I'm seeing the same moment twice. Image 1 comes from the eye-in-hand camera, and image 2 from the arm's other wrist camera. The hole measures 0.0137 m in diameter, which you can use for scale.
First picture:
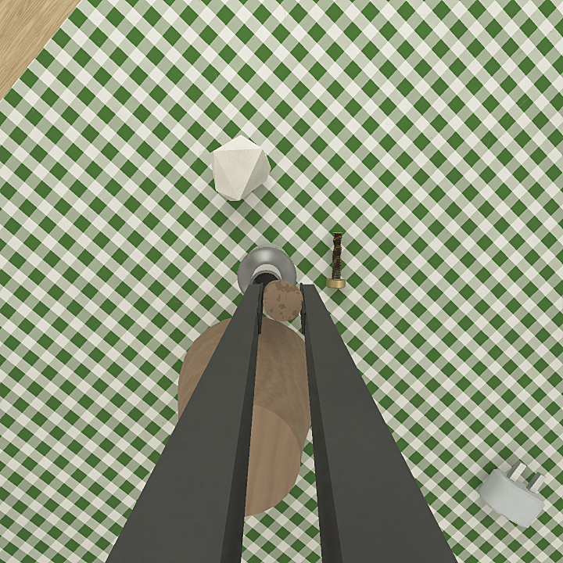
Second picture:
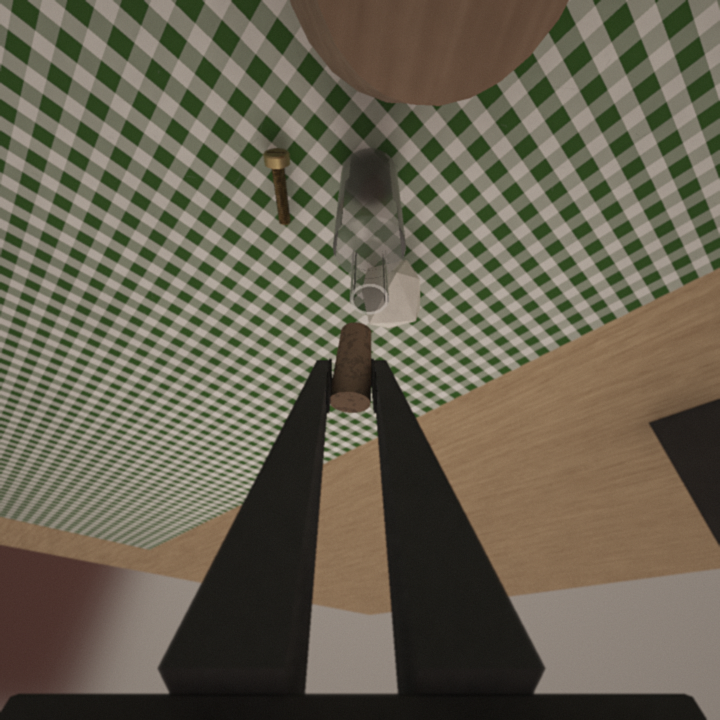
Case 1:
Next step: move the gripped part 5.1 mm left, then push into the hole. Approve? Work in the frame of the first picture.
Not yet. Tilt the gripped part's tail end 3° left and 5° down in the image, pivoting on its tip. Then make that move, and guide it straight in.
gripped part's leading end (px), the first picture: (277, 293)
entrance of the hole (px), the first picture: (266, 286)
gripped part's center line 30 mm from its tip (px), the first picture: (282, 301)
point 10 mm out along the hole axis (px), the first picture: (265, 289)
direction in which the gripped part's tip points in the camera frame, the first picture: [-0.08, -0.05, 1.00]
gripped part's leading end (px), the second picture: (356, 332)
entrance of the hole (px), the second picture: (369, 299)
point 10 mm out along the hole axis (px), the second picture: (369, 315)
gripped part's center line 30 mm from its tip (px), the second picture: (350, 400)
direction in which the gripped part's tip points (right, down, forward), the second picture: [0.08, -0.80, 0.60]
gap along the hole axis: 20.0 mm
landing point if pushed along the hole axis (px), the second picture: (357, 299)
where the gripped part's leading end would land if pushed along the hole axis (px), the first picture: (276, 286)
